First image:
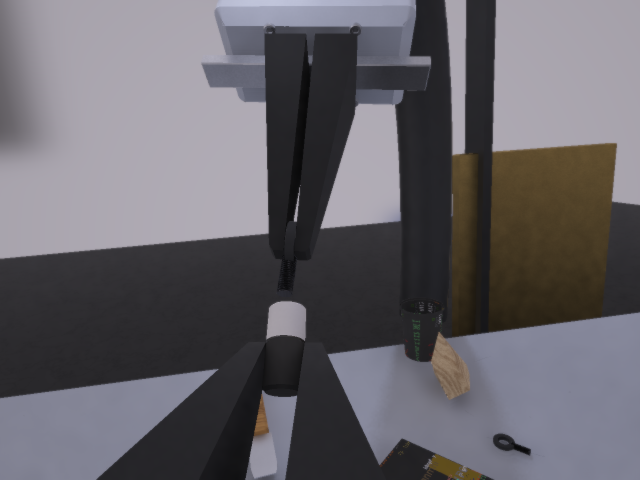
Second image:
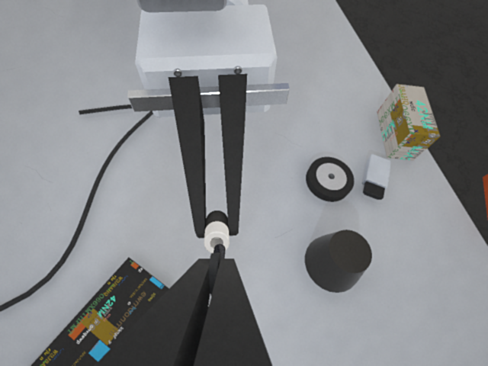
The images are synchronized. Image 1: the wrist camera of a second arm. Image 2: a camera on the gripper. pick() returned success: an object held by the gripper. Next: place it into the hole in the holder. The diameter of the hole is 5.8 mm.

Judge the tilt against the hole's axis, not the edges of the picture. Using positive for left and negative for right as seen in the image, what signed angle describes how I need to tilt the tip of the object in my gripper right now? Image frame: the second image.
5°

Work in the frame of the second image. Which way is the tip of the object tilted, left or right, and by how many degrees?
Right, 5 degrees

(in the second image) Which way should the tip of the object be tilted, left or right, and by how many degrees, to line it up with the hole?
Left, 5 degrees

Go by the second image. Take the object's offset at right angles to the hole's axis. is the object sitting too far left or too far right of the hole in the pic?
too far right

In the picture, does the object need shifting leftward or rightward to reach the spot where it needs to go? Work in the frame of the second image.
It needs shifting leftward.
